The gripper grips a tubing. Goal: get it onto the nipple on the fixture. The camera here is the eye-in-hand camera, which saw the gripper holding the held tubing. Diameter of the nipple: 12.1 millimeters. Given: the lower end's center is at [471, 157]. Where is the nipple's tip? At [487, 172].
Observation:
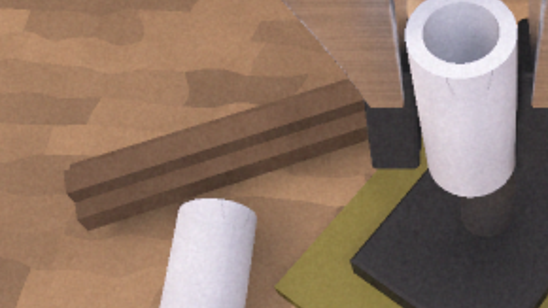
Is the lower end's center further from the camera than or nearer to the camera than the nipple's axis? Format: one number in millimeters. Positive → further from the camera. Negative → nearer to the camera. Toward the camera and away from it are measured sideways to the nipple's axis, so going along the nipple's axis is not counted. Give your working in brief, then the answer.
Lower end at [471, 157], nipple at [487, 172]
Gap along the axis ≈ 6.9 mm
Pushed straight on, it lands at [471, 174]
Its miss has a component of 2.1 px nearer to the camera
Scale that way ≈ 4.18 px/mm
Offset = 2.1 / 4.18 = 0.5 mm
Final answer: -0.5
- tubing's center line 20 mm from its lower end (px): [467, 104]
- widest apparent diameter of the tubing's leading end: 88 px
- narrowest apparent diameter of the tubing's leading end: 77 px
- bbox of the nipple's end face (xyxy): [465, 152, 510, 192]
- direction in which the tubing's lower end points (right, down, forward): [0.04, 0.53, 0.85]
